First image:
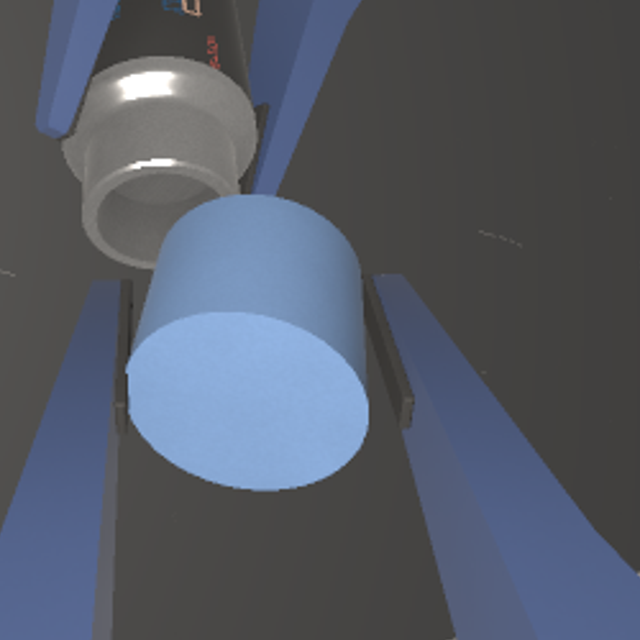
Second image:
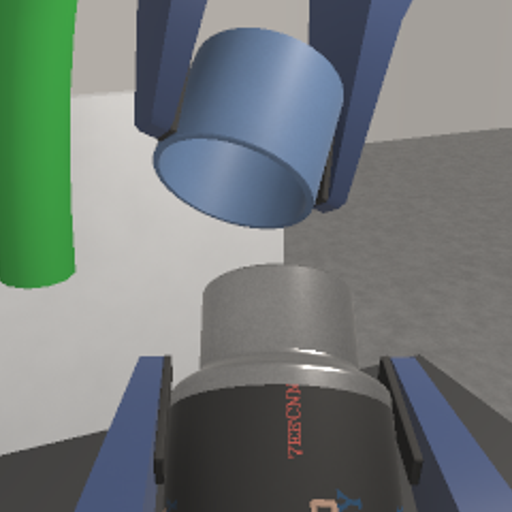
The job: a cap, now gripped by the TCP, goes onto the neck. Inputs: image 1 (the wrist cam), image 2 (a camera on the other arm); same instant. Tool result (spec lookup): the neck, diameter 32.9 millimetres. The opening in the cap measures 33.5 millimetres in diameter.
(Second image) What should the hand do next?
Tilt the cap's rear end 16 deg to the left and 2 deg away from the viewer, pivoting on its leading end. Shift the cap 10.0 mm to the right and 14.7 mm away from the viewer. Then push it straight on.
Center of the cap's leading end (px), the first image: [257, 277]
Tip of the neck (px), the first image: [162, 220]
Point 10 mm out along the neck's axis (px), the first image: [163, 259]
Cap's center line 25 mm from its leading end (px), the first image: [245, 383]
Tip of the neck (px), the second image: [277, 295]
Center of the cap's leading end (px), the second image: [231, 185]
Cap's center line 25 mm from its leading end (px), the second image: [262, 98]
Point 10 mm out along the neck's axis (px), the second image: [276, 255]
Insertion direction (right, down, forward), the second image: [-0.03, 0.84, -0.53]
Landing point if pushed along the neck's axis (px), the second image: [229, 265]
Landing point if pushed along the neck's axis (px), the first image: [246, 199]
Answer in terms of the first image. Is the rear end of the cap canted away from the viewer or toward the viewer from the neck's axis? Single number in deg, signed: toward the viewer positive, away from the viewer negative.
12
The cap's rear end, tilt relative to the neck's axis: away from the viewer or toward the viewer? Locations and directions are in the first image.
Toward
